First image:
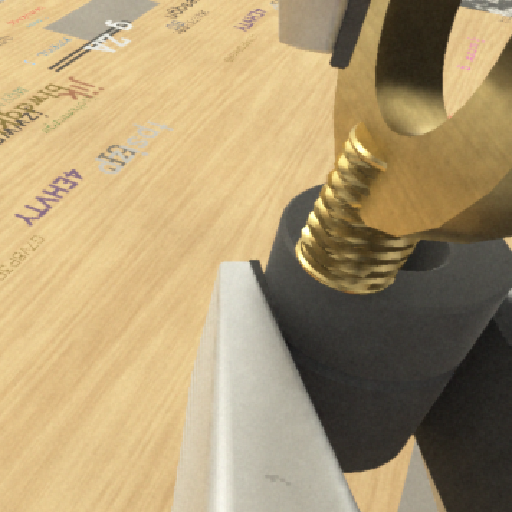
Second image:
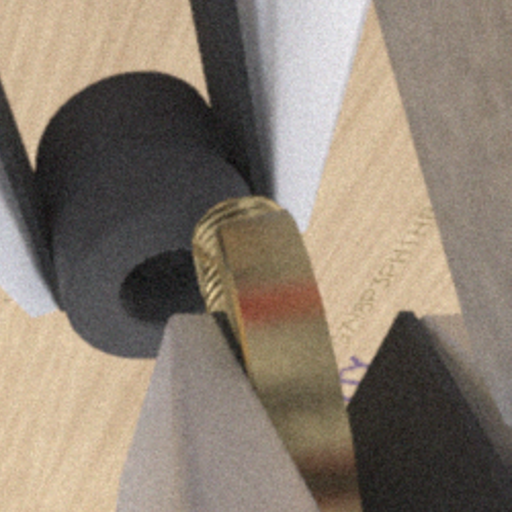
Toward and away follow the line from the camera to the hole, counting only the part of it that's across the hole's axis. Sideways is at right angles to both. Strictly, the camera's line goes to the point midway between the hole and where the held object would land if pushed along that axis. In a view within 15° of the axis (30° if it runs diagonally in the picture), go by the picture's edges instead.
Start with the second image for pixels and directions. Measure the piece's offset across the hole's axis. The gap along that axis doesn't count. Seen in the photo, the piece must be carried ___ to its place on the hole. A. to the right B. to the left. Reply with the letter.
B
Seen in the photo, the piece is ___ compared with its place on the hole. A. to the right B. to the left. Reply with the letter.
A
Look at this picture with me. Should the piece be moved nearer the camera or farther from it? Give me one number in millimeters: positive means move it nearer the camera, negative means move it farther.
-5 mm
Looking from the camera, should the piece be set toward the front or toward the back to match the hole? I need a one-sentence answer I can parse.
It should be set toward the back.
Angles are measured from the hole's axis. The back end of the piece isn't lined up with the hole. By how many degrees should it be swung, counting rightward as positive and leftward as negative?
+6°
